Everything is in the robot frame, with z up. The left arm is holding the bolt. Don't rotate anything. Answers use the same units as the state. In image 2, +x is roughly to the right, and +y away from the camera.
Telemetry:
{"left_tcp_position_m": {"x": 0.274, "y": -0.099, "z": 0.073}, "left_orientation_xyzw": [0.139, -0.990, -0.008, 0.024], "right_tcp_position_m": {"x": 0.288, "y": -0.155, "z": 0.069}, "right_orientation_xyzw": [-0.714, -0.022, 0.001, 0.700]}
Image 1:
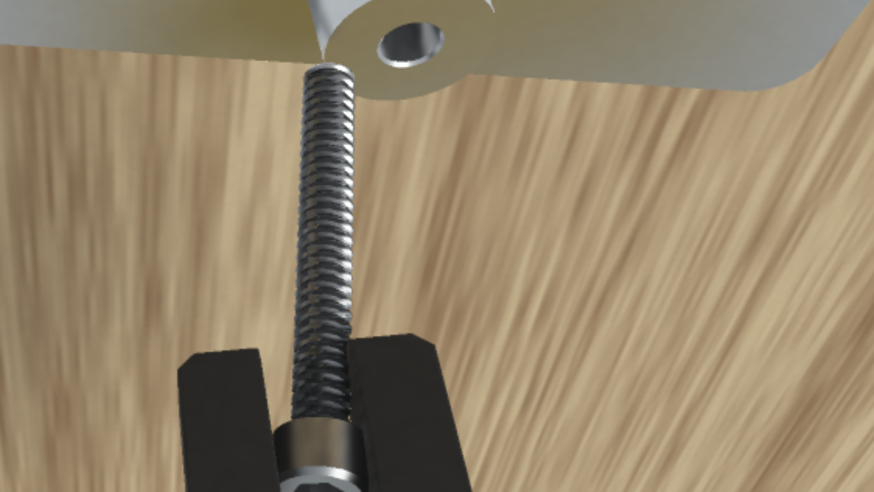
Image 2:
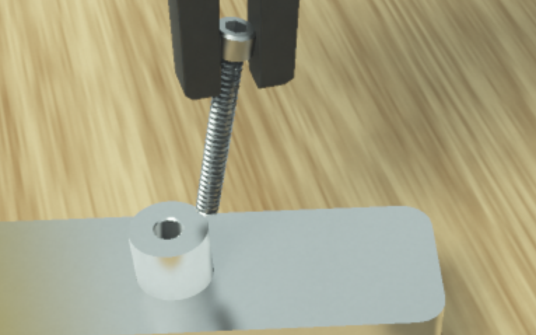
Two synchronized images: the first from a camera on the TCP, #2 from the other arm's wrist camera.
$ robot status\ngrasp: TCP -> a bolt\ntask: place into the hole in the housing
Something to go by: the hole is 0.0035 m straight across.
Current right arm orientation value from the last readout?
[-0.714, -0.022, 0.001, 0.700]
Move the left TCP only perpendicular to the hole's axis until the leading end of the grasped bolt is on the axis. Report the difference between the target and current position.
{"x": -0.005, "y": -0.001, "z": 0.000}
